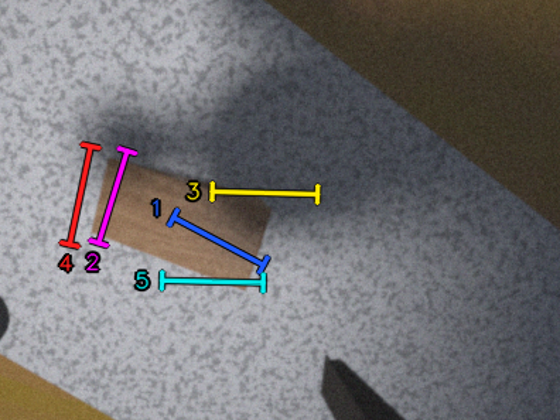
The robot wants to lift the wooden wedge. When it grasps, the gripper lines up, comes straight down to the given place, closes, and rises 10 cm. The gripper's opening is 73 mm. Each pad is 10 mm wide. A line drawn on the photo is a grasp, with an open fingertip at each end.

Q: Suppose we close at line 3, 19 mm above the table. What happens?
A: A finger hits the wooden wedge on the way in.
